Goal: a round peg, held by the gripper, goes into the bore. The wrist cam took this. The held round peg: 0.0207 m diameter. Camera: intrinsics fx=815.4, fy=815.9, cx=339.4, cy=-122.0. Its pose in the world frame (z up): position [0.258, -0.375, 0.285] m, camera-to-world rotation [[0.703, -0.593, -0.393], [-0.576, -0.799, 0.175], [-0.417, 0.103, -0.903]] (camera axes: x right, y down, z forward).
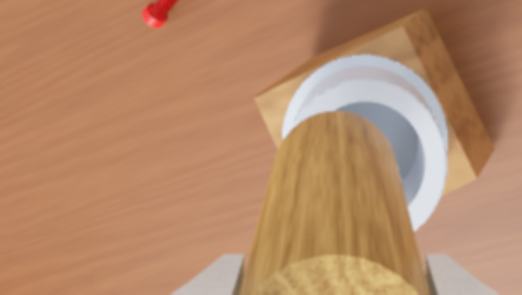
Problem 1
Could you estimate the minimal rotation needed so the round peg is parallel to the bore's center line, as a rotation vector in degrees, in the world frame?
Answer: [-3, 0, 1]

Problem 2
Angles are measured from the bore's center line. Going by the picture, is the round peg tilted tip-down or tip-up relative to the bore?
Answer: tip-up

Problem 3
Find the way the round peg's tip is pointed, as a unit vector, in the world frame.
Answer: [-0.43, 0.13, -0.89]

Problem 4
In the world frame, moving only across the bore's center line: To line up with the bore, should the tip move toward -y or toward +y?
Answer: -y

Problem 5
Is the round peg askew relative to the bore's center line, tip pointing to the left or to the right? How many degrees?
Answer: 2° left

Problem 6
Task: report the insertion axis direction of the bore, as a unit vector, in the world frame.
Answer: [-0.43, 0.08, -0.90]

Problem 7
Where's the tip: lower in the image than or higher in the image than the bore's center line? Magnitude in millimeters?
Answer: 0.2 mm higher

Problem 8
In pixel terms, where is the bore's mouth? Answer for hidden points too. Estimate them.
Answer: (365, 162)

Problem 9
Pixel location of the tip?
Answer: (335, 173)

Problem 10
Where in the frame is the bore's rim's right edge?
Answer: (425, 162)

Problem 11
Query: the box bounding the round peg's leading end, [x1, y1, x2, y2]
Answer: [272, 110, 397, 237]

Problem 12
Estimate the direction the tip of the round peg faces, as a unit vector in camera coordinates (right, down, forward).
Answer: [-0.01, 0.05, 1.00]

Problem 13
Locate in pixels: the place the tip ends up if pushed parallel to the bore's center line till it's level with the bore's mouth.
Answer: (336, 161)

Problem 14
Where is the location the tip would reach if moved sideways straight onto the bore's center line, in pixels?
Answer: (366, 175)
